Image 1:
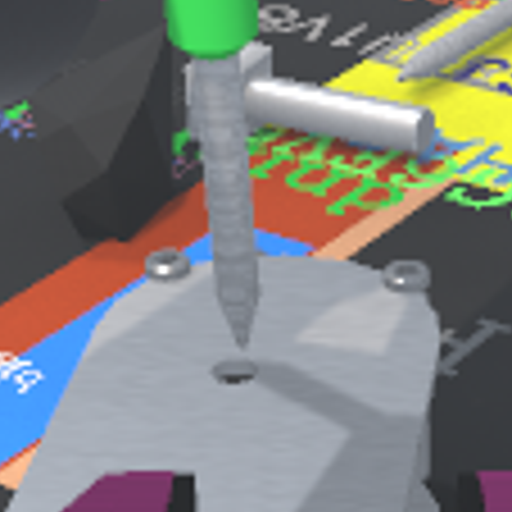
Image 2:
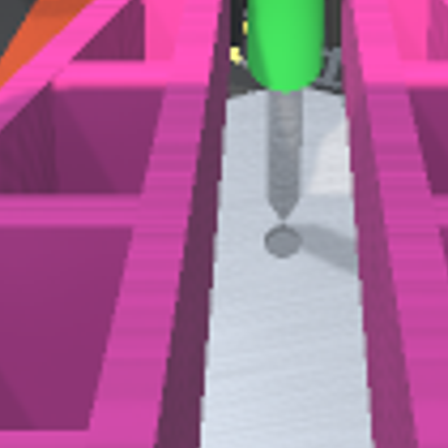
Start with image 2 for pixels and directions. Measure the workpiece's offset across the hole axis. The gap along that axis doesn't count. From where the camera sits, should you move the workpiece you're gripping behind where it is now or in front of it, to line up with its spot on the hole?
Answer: In front

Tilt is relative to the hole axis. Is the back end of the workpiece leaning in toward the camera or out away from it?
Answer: toward
